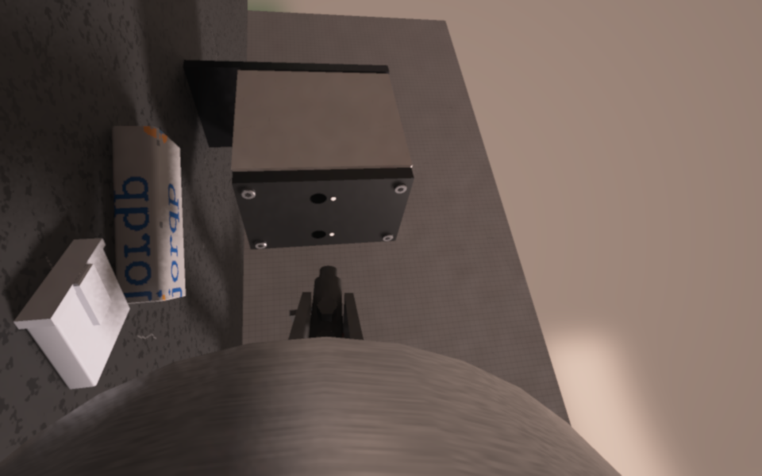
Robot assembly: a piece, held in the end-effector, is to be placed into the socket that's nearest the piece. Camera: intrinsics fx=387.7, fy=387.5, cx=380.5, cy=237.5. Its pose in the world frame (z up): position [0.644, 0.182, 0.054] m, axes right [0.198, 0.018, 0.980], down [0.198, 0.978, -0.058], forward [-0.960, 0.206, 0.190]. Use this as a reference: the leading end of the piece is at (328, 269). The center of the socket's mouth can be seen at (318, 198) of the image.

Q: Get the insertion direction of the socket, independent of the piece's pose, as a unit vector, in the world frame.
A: [-0.70, -0.71, 0.00]

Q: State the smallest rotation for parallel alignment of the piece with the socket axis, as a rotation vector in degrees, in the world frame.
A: [5, -4, 1]

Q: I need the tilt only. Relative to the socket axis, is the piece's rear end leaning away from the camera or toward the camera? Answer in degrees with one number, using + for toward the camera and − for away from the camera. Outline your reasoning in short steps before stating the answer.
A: If it were straight, the piece would be seen about 62° from end-on
It's seen about 61° from end-on
Its rear end leans 62 - 61 = 1° toward the camera, so its tip points away from the camera
So: 1

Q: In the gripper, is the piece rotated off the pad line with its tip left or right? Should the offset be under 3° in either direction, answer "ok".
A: ok

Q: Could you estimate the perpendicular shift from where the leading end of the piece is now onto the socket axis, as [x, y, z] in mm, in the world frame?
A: [0.0, 0.0, -1.6]

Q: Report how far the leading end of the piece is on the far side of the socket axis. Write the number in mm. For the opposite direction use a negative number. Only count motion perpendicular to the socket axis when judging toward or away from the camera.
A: 0.1

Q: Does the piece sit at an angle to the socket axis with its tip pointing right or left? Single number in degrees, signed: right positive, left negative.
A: 6

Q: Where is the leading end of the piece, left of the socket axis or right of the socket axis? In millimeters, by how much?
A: Right, 1.6 mm

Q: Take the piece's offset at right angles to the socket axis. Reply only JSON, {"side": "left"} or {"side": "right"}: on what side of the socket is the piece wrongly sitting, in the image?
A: {"side": "right"}
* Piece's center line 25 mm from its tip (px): (326, 331)
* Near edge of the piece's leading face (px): (328, 265)
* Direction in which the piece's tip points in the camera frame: [-0.04, -0.83, 0.55]

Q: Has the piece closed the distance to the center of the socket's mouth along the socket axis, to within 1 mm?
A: No
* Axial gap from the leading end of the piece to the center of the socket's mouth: 35.7 mm
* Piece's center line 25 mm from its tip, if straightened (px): (334, 330)
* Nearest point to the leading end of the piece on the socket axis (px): (324, 270)
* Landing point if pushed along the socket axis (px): (322, 198)
